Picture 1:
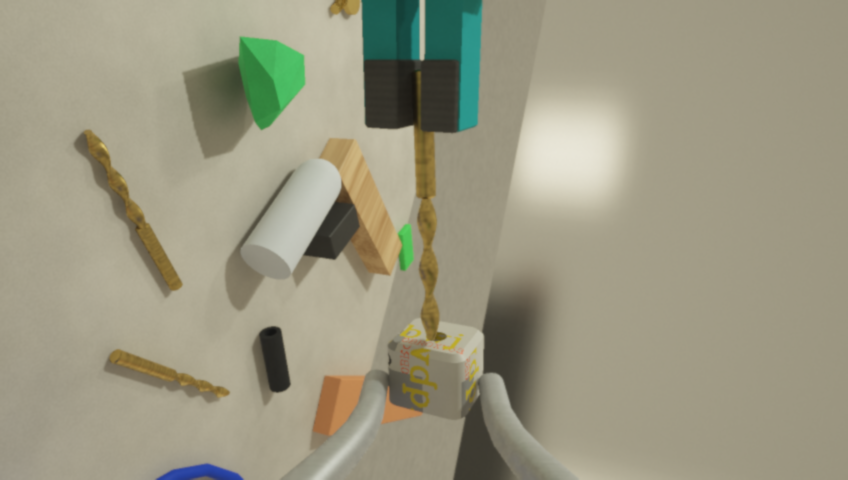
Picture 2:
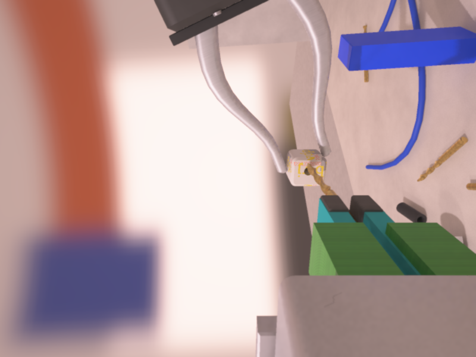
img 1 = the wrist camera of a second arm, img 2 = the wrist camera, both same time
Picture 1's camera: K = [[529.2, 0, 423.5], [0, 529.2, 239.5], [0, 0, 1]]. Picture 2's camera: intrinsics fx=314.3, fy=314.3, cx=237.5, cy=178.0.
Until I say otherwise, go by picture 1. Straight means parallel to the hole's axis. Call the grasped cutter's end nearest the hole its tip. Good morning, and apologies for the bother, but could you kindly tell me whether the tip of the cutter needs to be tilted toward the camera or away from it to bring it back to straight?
Away
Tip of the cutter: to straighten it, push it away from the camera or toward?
Away
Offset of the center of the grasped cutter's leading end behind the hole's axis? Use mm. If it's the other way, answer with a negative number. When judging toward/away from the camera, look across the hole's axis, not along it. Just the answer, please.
-3.9
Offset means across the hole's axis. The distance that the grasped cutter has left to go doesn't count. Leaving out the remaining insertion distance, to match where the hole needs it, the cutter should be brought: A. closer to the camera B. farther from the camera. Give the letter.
B
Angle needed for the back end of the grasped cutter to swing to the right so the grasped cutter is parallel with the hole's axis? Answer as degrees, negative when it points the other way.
+1
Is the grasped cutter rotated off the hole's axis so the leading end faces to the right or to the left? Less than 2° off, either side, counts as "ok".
ok
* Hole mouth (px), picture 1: (436, 336)
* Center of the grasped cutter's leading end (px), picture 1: (430, 337)
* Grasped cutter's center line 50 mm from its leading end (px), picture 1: (424, 154)
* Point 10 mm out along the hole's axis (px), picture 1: (436, 303)
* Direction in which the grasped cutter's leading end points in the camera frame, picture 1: [0.03, 0.98, 0.22]
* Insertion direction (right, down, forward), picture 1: [0.01, 0.96, 0.28]
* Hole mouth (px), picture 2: (308, 171)
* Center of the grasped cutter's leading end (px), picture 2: (309, 166)
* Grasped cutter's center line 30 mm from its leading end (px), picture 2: (324, 186)
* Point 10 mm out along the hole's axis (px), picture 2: (312, 176)
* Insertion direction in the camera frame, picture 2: [-0.03, -0.38, 0.93]
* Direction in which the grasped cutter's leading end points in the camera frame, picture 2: [-0.08, -0.42, 0.90]
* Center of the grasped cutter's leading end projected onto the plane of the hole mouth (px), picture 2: (308, 165)
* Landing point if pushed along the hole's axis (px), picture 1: (430, 342)
